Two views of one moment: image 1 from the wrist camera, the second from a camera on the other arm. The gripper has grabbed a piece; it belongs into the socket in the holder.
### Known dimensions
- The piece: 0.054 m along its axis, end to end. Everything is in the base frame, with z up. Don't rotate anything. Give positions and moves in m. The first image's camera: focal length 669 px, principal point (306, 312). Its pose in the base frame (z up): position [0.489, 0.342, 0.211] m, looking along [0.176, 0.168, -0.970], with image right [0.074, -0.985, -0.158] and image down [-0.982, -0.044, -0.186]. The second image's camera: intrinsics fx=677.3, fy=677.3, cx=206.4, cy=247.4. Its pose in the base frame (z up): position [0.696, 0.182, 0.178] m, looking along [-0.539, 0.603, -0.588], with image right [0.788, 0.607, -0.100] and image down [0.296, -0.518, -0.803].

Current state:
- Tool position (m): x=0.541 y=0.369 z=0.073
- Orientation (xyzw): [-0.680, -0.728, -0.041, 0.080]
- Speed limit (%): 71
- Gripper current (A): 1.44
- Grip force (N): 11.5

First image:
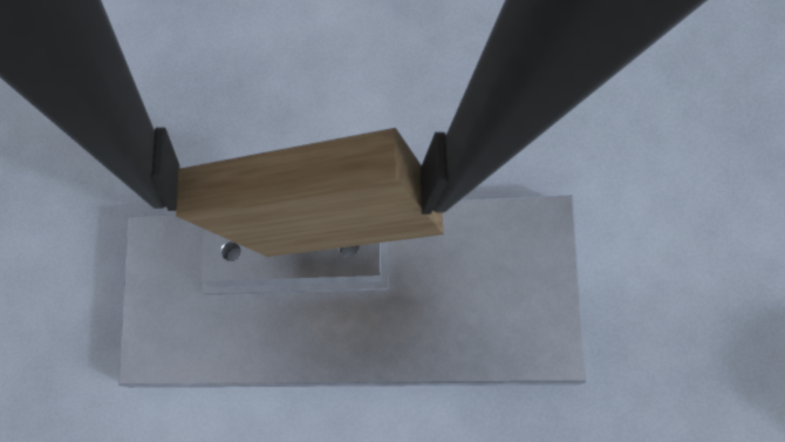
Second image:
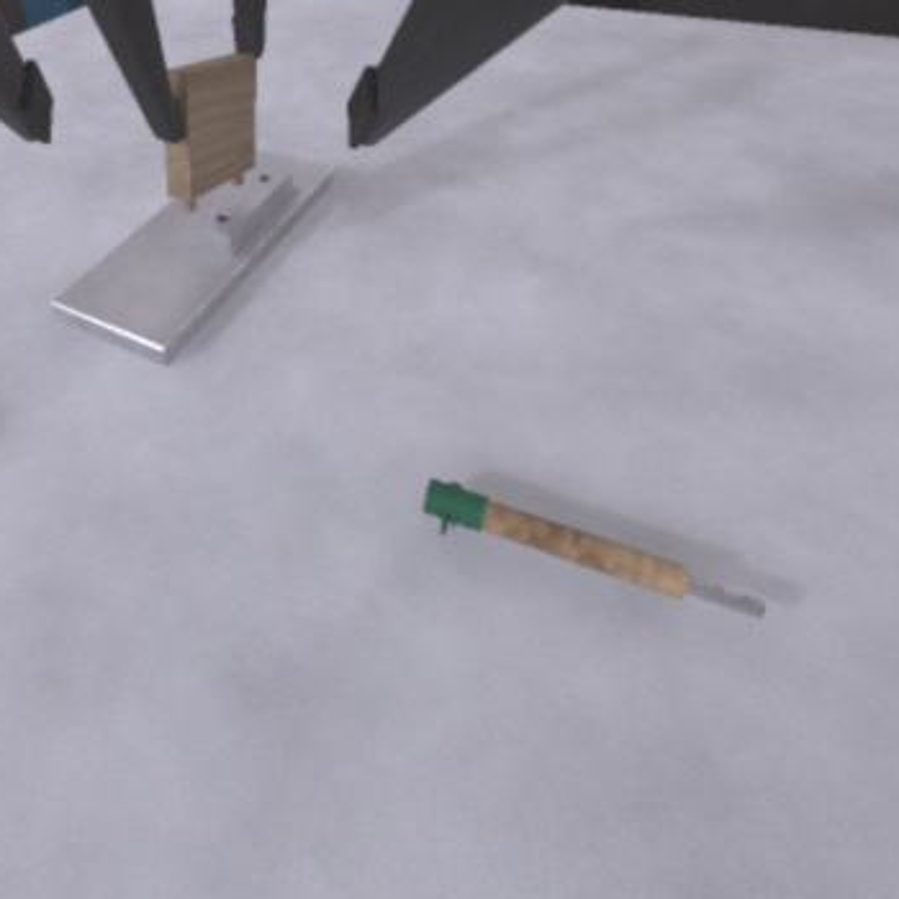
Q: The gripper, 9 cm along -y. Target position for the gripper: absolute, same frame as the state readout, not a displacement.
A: x=0.541 y=0.279 z=0.073
